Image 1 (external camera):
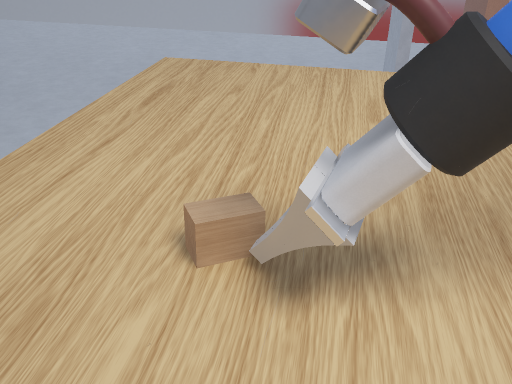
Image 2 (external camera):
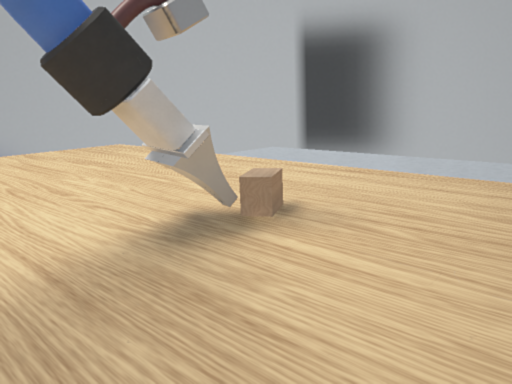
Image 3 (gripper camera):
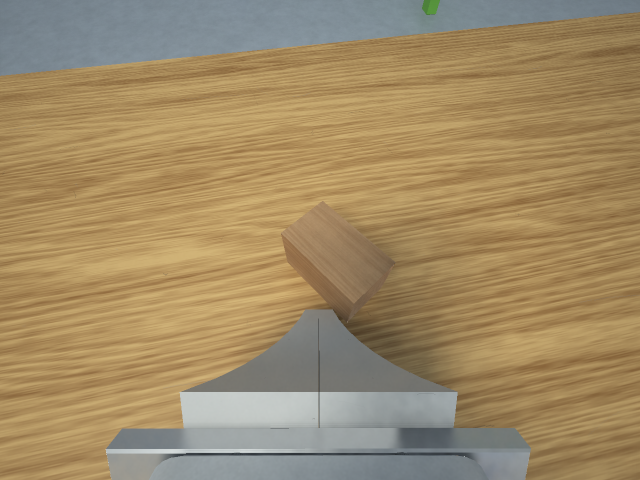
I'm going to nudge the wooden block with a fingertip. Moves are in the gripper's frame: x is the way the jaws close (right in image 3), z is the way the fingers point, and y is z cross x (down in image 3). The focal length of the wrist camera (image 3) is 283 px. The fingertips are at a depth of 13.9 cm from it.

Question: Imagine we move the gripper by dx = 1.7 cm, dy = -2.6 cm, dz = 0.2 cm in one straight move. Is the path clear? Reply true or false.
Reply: false

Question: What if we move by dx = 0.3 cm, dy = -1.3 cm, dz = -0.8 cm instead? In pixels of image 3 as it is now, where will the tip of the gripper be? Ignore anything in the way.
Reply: [325, 302]

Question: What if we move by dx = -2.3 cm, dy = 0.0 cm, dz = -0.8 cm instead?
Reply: [269, 327]

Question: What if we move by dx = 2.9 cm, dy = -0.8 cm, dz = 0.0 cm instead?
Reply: [379, 304]
